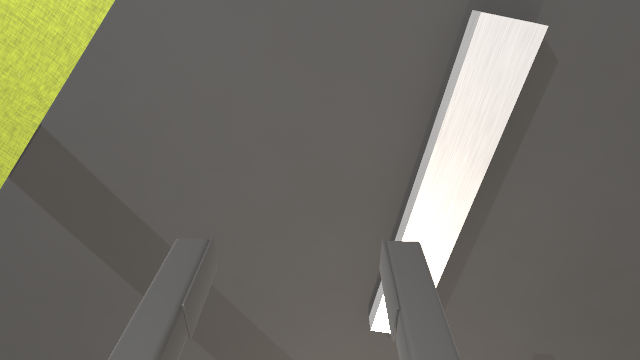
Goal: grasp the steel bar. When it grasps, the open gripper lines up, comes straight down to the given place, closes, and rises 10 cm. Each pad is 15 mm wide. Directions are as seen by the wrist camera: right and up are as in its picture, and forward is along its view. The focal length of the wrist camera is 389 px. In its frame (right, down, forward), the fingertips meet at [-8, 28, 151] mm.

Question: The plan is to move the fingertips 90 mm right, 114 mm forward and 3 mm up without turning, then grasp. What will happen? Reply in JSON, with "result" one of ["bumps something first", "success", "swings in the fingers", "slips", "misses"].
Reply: {"result": "misses"}
